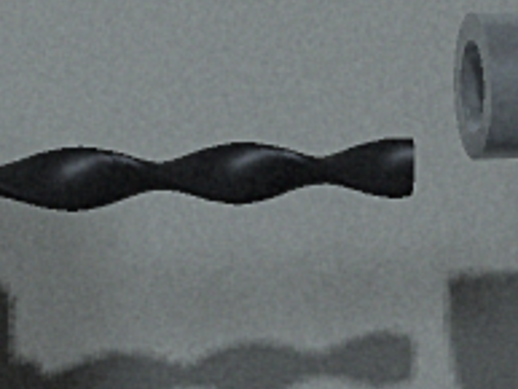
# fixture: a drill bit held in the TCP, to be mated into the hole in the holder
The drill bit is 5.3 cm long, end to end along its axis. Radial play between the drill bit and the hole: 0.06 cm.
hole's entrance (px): (472, 86)
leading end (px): (411, 167)
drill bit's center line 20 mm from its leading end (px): (106, 178)
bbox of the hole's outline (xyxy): [461, 45, 482, 126]
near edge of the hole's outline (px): (482, 85)
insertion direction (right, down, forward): [0.92, -0.03, 0.40]
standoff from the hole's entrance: 2 mm
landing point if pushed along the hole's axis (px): (444, 166)
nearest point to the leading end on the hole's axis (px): (437, 86)

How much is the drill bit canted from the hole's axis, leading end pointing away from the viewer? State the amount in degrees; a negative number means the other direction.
+1

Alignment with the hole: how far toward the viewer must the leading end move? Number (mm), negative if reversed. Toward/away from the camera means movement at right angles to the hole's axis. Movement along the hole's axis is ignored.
+8

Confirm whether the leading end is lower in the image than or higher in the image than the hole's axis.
lower
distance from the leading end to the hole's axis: 10 mm
